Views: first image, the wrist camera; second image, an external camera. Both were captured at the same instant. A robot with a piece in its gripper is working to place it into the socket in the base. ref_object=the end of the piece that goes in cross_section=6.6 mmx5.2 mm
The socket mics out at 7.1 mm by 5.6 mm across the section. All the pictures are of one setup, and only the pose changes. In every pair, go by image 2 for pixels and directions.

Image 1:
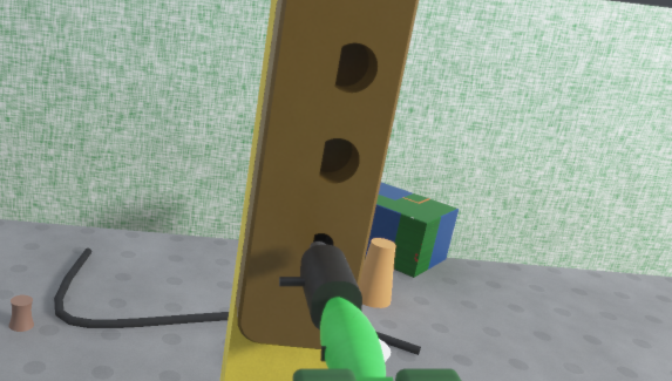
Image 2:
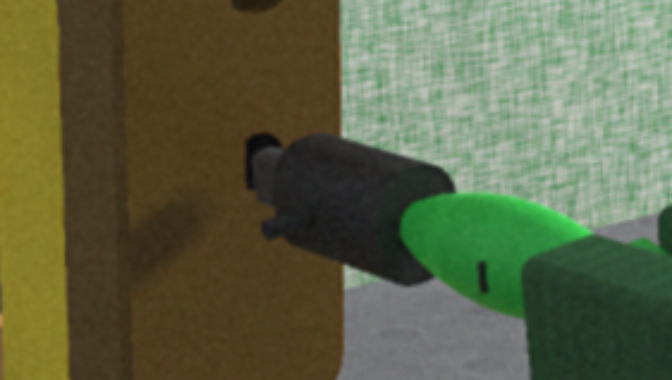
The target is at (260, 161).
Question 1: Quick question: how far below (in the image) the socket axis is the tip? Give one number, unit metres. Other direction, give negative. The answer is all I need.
0.001
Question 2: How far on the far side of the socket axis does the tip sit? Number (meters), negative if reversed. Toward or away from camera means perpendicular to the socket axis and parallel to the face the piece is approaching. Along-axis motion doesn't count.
-0.001
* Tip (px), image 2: (266, 175)

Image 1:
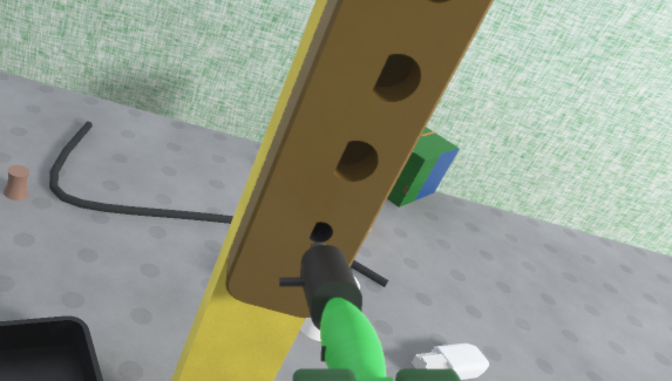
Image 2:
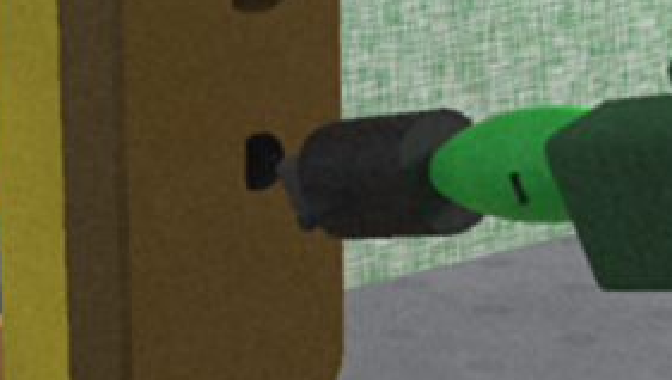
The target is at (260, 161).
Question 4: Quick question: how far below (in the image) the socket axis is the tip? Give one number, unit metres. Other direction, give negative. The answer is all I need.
0.001
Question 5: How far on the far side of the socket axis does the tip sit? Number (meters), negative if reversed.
-0.001
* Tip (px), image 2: (296, 183)

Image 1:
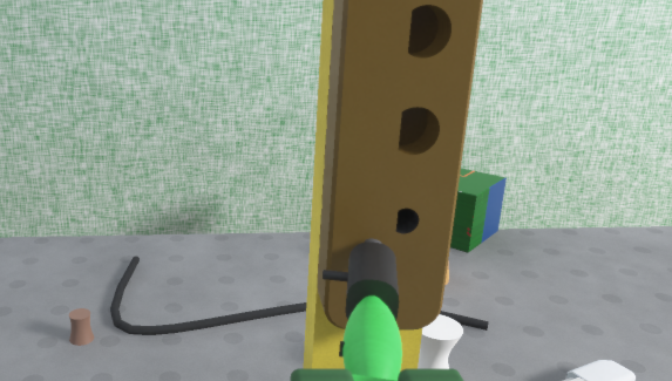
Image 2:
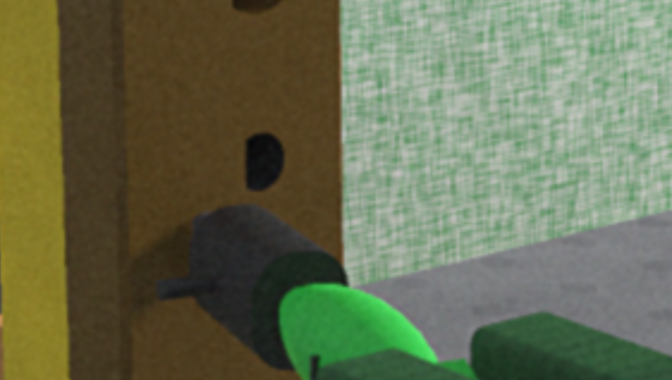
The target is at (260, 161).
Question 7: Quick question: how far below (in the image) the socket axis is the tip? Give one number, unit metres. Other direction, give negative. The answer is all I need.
0.010
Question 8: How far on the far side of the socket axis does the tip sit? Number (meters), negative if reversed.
-0.004
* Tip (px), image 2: (207, 238)

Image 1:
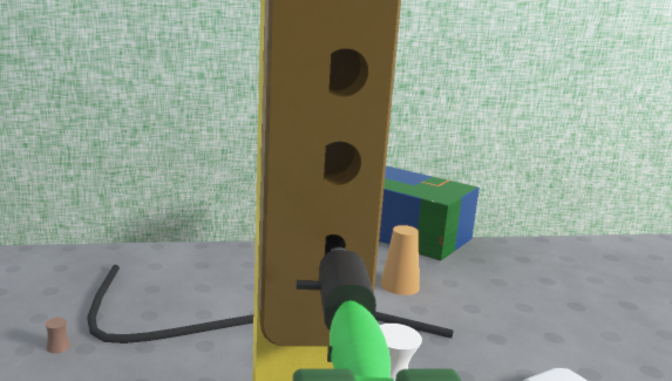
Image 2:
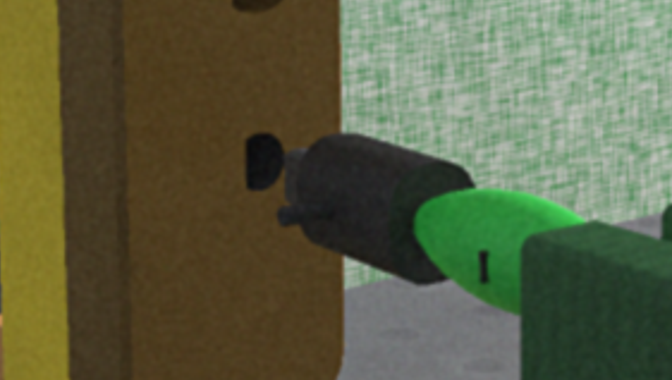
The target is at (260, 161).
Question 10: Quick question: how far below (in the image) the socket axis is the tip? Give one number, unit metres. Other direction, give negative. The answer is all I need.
0.000
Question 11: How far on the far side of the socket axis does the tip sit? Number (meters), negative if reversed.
0.000
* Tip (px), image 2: (297, 175)
